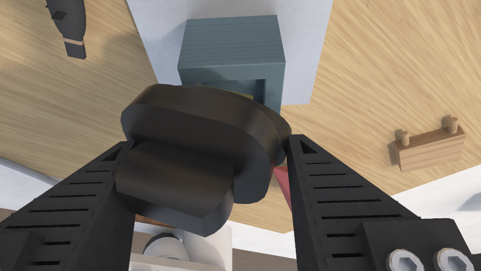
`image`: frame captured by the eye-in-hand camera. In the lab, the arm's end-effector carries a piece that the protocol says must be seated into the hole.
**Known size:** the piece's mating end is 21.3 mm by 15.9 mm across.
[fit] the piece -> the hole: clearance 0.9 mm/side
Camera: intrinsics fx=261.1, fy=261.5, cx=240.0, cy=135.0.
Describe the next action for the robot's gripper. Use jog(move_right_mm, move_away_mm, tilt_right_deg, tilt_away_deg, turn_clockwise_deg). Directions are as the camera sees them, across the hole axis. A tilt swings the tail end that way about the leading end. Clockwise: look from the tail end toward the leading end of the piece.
jog(3.4, 2.3, 19, 7, -2)
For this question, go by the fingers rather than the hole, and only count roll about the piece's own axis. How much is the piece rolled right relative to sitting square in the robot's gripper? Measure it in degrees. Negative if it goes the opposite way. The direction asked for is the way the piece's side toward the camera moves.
+4
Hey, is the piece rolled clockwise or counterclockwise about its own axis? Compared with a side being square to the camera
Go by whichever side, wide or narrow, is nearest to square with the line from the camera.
counterclockwise
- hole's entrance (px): (234, 99)
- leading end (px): (225, 106)
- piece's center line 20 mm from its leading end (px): (202, 144)
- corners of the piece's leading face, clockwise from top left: (197, 84), (252, 95), (250, 127), (201, 116)
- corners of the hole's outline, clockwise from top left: (200, 82), (264, 80), (263, 113), (208, 115)
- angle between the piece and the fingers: 20°
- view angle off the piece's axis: 44°
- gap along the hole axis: 6.4 mm
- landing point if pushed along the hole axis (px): (225, 94)
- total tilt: 20°
